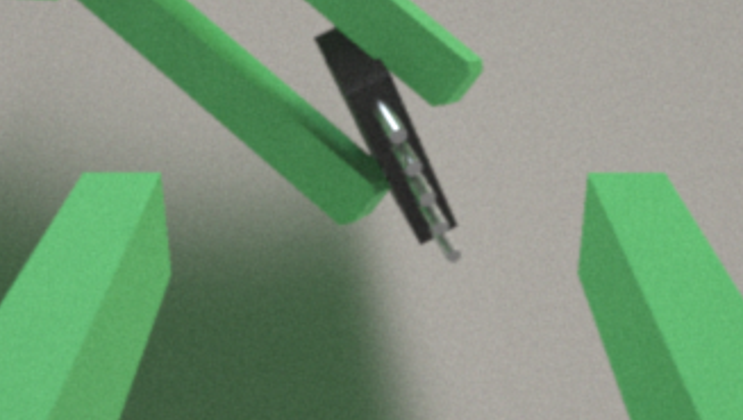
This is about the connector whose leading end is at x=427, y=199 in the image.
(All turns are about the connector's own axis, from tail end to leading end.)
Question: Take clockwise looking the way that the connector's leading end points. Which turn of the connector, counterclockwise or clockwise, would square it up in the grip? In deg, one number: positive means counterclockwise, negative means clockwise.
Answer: -30
